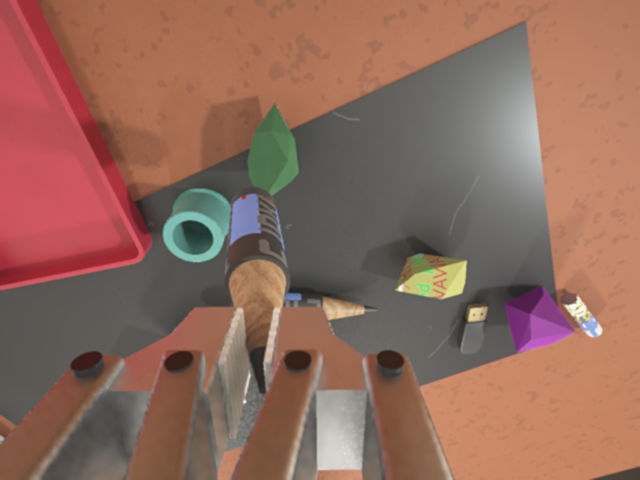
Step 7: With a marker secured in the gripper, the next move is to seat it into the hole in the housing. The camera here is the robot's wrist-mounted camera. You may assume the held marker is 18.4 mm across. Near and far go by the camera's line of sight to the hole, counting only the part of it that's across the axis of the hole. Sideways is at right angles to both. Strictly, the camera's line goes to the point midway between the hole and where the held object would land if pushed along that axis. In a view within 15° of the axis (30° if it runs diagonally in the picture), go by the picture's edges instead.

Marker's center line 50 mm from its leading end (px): (257, 271)
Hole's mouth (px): (193, 238)
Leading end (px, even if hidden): (253, 206)
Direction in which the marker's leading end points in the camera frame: [-0.18, -0.46, 0.87]

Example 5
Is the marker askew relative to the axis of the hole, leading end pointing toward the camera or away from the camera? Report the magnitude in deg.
Away, 4°

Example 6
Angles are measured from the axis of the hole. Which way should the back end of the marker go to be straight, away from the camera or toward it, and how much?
Away from the camera, 4 degrees.
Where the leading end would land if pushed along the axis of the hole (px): (257, 187)

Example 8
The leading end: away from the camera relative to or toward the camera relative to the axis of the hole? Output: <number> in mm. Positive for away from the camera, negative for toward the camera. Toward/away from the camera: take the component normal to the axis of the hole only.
-37.9

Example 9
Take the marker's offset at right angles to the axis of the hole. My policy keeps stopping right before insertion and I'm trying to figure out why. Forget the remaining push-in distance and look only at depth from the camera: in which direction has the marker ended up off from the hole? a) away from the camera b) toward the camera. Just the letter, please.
b

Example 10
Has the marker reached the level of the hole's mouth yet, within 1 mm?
No
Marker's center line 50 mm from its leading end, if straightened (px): (238, 276)
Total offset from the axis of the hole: 43.0 mm
